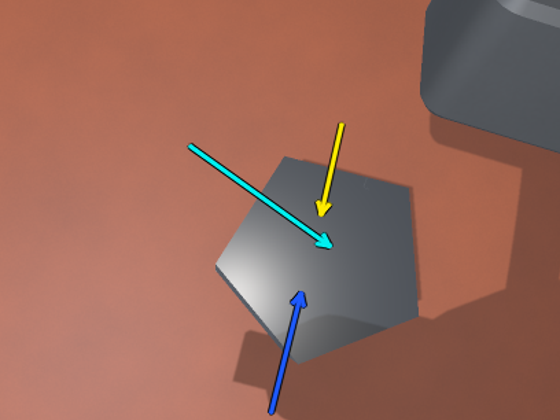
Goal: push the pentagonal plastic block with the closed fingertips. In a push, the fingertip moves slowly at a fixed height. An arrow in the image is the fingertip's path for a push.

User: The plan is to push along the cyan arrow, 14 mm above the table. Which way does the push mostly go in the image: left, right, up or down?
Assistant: right

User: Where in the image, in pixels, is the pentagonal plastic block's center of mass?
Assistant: [315, 261]

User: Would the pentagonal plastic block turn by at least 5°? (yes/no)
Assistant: yes
